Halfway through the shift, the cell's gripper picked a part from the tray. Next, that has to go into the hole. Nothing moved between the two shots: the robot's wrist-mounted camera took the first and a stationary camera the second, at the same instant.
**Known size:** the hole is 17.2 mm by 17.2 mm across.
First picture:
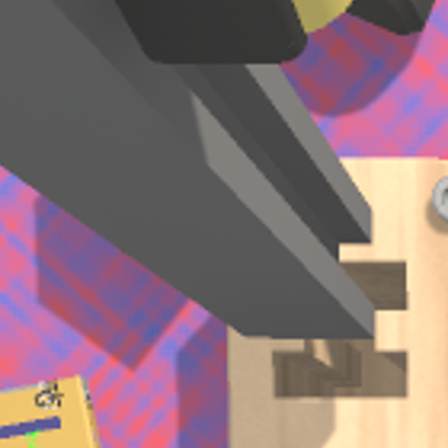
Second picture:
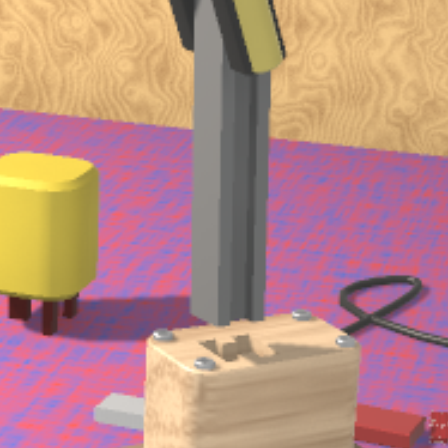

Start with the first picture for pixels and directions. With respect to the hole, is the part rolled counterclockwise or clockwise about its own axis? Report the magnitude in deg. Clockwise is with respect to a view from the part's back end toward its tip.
0.0°
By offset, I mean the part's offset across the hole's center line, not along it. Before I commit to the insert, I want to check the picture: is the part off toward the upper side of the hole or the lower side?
It's off toward the upper side in the picture.
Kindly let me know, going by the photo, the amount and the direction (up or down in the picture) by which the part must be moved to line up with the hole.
Down, 4 mm
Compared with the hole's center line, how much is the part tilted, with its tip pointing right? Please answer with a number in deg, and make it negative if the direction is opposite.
-3.7
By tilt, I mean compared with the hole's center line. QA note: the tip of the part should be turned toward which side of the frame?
Right
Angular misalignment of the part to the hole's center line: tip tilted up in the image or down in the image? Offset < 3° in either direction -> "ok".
ok
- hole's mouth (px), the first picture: (339, 330)
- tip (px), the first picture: (309, 274)
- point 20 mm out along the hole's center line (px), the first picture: (287, 290)
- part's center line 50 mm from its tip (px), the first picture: (153, 112)
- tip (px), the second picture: (227, 317)
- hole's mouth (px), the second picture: (238, 347)
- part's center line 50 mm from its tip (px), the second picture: (230, 139)
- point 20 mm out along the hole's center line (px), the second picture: (241, 280)
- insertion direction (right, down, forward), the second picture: [-0.05, 0.91, 0.41]
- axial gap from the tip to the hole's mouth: 10 mm
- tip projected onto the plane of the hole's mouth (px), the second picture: (225, 350)
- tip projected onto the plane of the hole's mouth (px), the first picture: (334, 295)
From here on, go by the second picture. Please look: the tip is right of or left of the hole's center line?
left
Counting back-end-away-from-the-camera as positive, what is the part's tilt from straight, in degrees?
3.2 degrees
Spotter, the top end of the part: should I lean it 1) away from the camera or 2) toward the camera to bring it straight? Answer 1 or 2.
2
